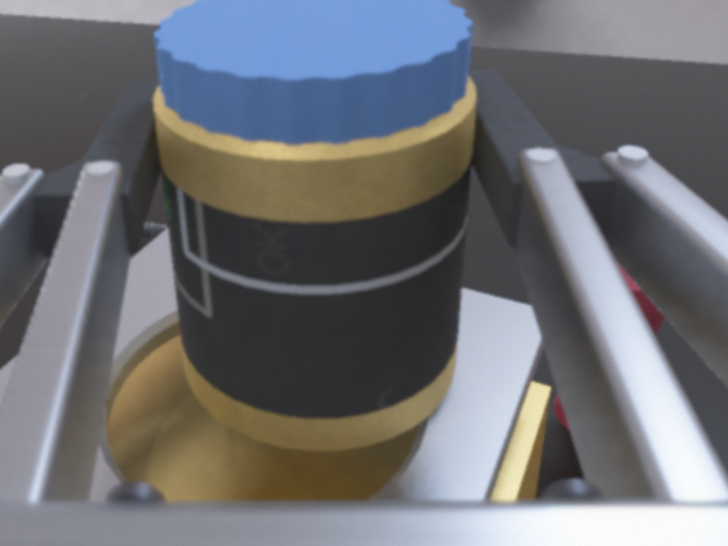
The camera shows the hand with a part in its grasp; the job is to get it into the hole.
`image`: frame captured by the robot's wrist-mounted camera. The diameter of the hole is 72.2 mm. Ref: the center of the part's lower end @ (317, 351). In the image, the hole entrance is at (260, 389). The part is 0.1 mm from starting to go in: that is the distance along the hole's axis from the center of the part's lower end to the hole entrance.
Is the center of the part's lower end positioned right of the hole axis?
Yes
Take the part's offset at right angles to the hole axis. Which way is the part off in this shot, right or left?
It's off to the right.
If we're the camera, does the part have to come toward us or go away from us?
toward us
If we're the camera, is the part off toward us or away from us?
away from us
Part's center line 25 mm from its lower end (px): (316, 266)
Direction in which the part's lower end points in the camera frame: [0.05, 0.90, 0.43]
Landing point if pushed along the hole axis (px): (317, 352)
